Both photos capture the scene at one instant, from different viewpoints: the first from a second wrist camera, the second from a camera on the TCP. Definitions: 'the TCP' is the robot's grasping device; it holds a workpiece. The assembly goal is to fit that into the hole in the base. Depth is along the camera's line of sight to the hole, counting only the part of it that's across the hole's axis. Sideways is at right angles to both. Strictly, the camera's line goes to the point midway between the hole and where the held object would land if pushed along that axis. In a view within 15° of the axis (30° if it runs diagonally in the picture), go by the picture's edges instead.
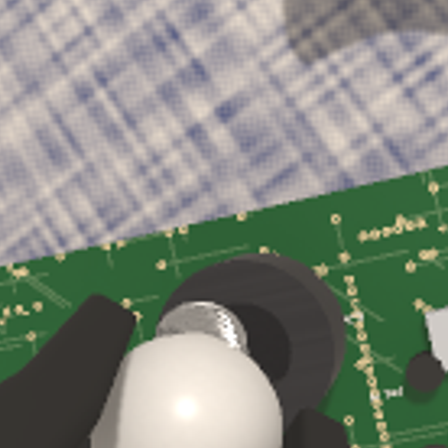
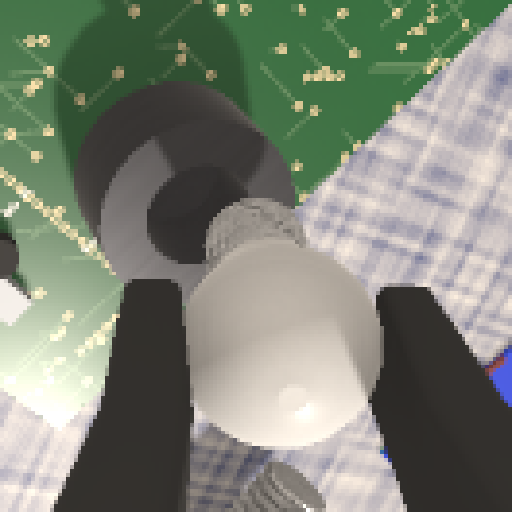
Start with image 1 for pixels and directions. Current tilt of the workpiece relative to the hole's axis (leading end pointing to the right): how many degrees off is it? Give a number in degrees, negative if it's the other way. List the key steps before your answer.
Leading end at [201, 343]
20 mm back along its center line: [189, 410]
If it were straight, that would be at [153, 373]
The difference has a component of 34.1 px to the right
At about 8.97 px/mm, that's 34.1 / 8.97 = 3.8 mm
Its back end leans asin(3.8 / 20) = 11° that way, so its leading end points to the left
So: -11
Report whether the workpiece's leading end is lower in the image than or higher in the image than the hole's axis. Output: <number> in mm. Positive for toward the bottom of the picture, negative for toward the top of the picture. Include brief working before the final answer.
Leading end at [201, 343], hole at [242, 351]
Gap along the axis ≈ 7.8 mm
Pushed straight in, it lands at [217, 334]
Its miss has a component of 16.5 px toward the top of the picture
Scale that way ≈ 7.37 px/mm
Offset = 16.5 / 7.37 = 2.2 mm
So: -2.2
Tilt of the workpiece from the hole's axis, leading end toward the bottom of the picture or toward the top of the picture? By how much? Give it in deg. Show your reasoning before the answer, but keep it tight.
Leading end at [201, 343]
20 mm back along its center line: [189, 410]
If it were straight, that would be at [153, 373]
The difference has a component of 36.4 px toward the bottom of the picture
At about 9.05 px/mm, that's 36.4 / 9.05 = 4.0 mm
Its back end leans asin(4.0 / 20) = 12° that way, so its leading end points toward the top of the picture
So: up, 12°
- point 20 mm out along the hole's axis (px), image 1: [203, 381]
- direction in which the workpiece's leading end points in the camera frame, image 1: [0.01, -0.17, 0.99]
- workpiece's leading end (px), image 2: [255, 243]
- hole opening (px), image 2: [199, 215]
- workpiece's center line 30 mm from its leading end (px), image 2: [287, 373]
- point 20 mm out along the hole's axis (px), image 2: [259, 298]
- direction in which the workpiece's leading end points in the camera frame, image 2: [0.01, -0.46, 0.89]
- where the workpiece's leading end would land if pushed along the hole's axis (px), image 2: [231, 213]
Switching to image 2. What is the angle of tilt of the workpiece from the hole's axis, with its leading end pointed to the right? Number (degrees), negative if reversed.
10
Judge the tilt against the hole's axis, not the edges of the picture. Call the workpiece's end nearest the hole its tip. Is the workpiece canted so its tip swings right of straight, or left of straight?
Right
